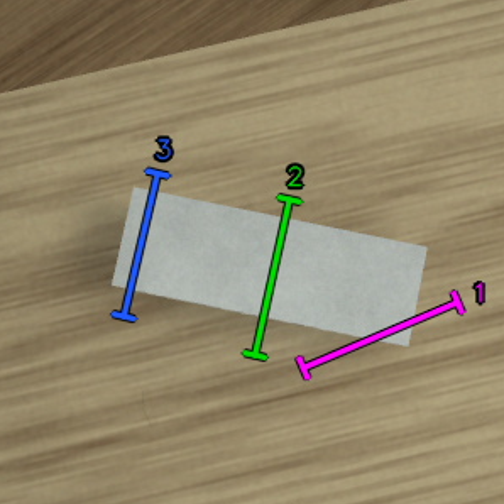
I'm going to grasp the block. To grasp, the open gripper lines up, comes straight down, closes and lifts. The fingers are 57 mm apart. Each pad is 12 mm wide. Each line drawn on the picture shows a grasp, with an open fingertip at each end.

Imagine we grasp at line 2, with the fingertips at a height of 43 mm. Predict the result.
It's held firmly, and lifts cleanly.
